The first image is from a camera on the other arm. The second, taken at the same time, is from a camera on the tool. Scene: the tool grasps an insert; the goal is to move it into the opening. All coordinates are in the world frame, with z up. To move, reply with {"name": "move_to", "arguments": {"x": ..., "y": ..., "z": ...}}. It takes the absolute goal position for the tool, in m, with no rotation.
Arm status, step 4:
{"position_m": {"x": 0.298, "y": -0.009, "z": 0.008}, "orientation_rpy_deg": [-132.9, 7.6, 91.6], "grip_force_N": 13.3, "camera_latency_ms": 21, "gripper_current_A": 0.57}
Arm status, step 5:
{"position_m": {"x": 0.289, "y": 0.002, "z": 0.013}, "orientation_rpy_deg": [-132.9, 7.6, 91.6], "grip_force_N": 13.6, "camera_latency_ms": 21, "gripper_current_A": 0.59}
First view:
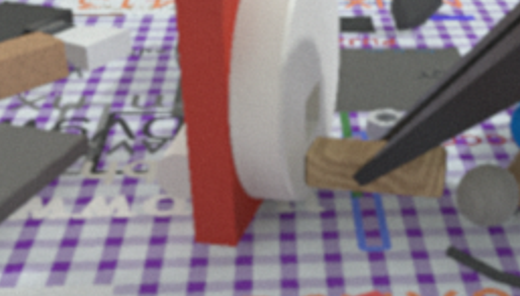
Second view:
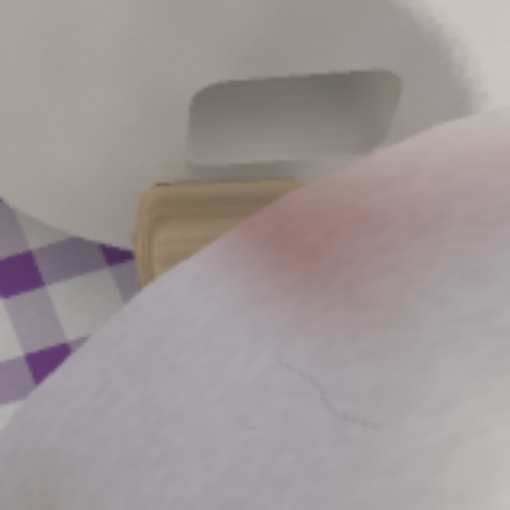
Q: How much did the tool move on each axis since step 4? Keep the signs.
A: {"x": -0.009, "y": 0.011, "z": 0.005}
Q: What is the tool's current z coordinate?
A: 0.013 m
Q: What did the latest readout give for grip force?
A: 13.6 N
